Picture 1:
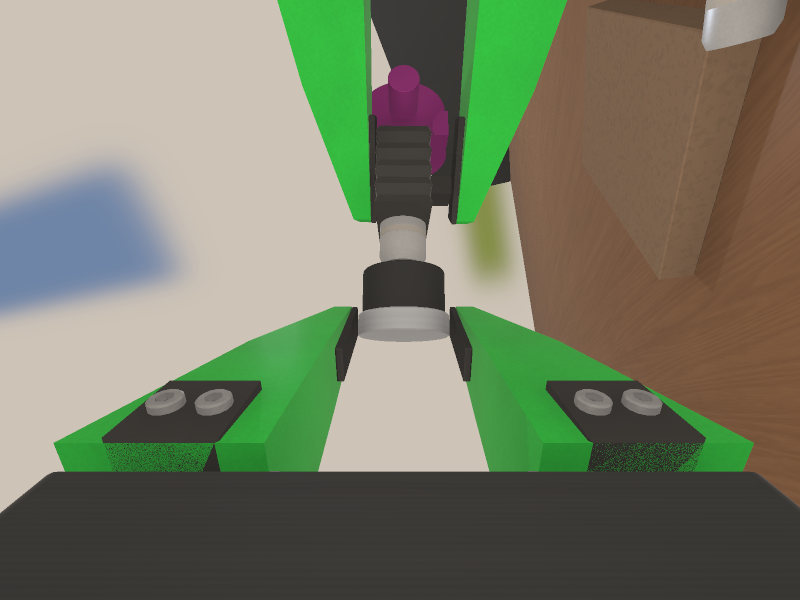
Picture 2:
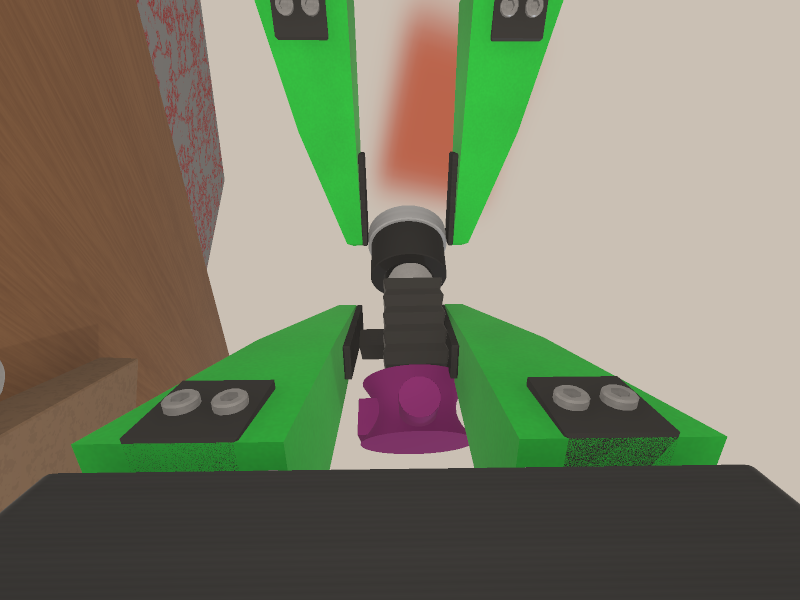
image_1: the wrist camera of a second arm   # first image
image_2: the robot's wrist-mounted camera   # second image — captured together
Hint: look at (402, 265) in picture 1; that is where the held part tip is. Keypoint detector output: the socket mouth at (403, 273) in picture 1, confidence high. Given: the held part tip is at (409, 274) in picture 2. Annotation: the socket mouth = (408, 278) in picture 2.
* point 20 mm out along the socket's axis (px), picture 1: (403, 228)
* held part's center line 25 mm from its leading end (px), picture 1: (402, 207)
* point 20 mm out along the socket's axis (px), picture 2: (410, 318)
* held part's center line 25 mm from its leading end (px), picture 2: (412, 326)
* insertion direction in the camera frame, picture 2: [-0.03, -0.86, 0.52]
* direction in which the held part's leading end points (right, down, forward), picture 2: [-0.03, -0.86, 0.52]
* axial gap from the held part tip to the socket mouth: 1.8 mm
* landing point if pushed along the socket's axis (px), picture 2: (409, 271)
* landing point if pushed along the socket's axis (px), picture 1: (402, 269)
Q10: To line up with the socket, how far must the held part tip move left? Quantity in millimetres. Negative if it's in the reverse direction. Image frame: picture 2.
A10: 0.6
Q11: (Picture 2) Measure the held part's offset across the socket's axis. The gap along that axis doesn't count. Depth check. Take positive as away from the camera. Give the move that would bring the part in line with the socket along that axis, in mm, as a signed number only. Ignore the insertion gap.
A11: +5.0
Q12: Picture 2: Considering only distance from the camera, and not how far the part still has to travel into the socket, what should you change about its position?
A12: Move it farther from the camera
